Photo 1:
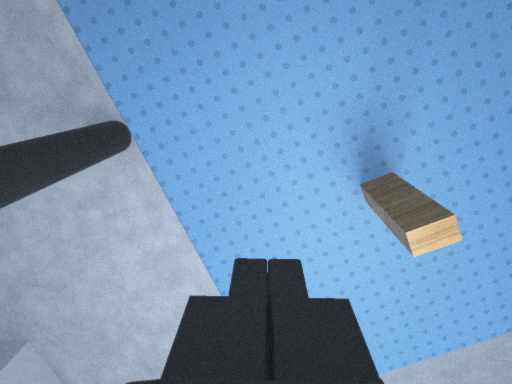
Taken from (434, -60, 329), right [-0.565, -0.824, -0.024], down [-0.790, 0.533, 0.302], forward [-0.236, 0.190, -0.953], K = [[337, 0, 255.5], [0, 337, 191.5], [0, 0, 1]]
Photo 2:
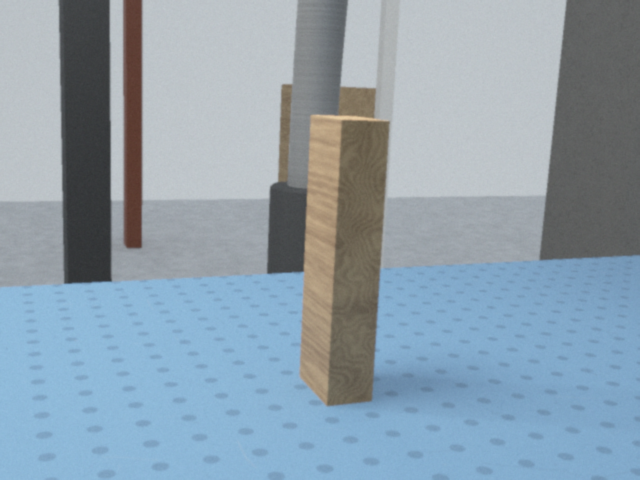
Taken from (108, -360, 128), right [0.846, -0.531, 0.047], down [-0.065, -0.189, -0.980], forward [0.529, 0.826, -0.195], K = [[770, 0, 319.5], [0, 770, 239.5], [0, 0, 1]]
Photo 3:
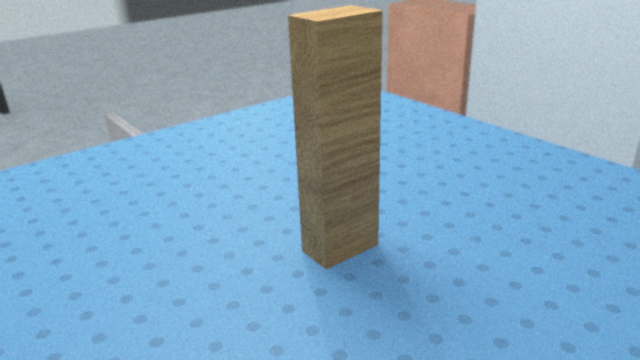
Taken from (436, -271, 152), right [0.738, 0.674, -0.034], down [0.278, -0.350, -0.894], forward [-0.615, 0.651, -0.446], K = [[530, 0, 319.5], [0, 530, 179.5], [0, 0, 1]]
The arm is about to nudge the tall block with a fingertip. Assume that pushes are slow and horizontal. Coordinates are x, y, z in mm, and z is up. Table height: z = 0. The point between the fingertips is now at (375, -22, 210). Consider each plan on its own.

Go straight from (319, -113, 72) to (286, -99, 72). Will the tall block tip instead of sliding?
Yes.

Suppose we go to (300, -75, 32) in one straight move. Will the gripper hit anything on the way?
Yes

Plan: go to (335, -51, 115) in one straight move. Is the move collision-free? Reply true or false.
true

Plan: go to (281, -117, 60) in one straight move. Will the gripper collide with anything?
Yes
